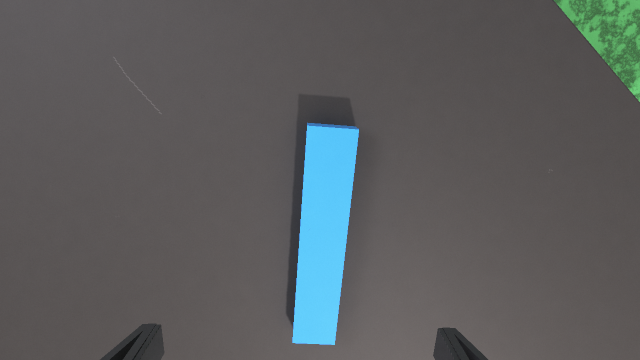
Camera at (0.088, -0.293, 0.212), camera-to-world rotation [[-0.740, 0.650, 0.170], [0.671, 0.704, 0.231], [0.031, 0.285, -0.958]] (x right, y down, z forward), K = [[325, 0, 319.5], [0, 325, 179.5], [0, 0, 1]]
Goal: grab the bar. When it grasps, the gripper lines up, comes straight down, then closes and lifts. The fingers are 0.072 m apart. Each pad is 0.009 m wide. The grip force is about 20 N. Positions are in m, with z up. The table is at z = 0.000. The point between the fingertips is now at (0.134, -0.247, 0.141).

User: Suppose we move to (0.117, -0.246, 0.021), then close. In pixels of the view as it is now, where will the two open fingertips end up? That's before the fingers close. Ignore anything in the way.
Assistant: (268, 174) and (386, 178)

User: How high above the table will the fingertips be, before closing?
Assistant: 0.021 m

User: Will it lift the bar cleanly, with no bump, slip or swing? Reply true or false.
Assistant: false
